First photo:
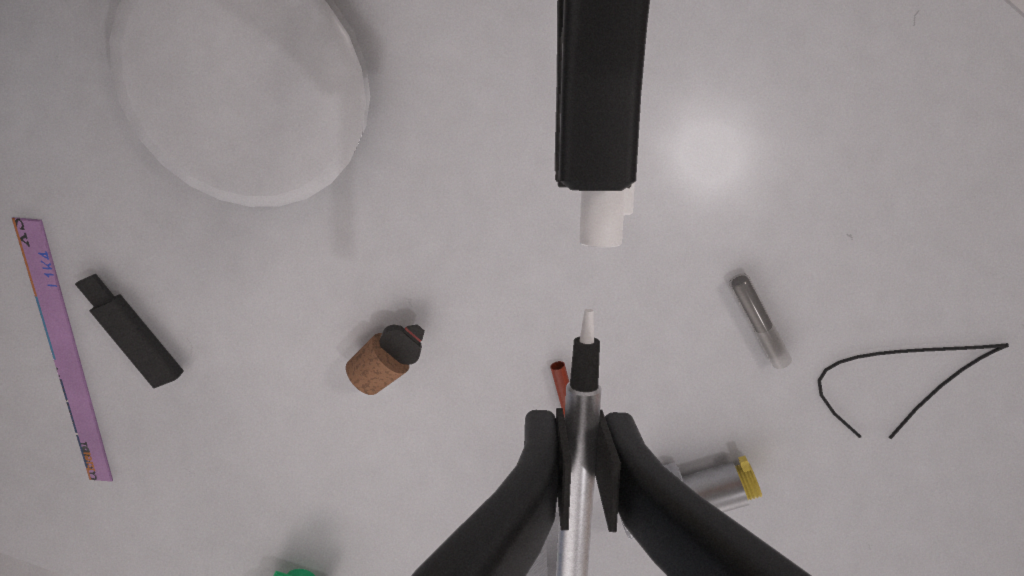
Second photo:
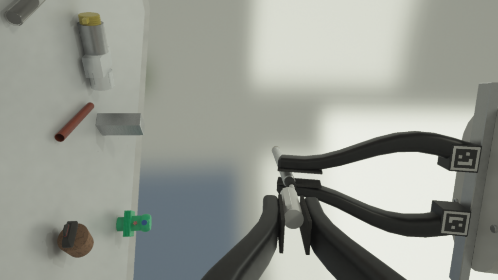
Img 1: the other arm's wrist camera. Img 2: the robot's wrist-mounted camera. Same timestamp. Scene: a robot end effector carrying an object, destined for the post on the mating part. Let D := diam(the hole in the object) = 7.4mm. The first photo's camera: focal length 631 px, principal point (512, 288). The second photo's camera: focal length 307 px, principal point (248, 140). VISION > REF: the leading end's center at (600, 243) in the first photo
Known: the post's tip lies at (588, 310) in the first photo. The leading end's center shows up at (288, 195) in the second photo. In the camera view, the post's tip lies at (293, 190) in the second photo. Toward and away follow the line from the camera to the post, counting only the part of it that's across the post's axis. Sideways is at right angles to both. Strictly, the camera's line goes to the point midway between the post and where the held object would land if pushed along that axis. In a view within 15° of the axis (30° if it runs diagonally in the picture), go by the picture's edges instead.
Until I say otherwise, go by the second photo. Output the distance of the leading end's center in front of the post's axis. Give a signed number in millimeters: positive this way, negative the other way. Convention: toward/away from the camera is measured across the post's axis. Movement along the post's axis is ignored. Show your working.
The second photo: leading end at (288, 195), post at (293, 190)
The first photo: leading end at (600, 243), post at (588, 310)
Let g be the gap along the axis, d the offset away from the second photo's camera, and s the offset to the right in the second photo
s ≈ -3.5 mm
In the second photo it looks 1.1 mm out along the axis: 0.35 g + 0.94 d + 0.03 s = 1.1
In the first photo it looks 14.8 mm out along the axis: 0.94 g - 0.17 d - 0.3 s = 14.8
Solving: g = 13.9 mm, d = -3.9 mm
Answer: +3.9
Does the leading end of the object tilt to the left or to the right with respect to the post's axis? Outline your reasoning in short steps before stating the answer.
Leading end at (288, 195)
30 mm back along its center line: (293, 218)
If it were straight, that would be at (296, 217)
The difference has a component of 3.5 px to the left
At about 2.22 px/mm, that's 3.5 / 2.22 = 1.6 mm
Its back end leans asin(1.6 / 30) = 3° that way, so its leading end points to the right
Answer: right
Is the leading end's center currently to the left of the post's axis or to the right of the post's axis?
left
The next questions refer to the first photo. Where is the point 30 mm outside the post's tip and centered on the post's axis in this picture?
(597, 173)
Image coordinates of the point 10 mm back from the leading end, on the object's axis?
(602, 198)
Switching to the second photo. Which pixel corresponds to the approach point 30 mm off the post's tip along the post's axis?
(301, 210)
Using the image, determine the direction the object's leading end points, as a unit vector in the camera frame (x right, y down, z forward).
[0.05, -0.18, 0.98]
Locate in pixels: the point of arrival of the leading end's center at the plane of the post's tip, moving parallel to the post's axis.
(285, 187)
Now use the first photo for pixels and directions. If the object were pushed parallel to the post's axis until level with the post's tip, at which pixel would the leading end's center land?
(596, 303)
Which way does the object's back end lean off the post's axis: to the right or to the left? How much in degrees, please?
1° left
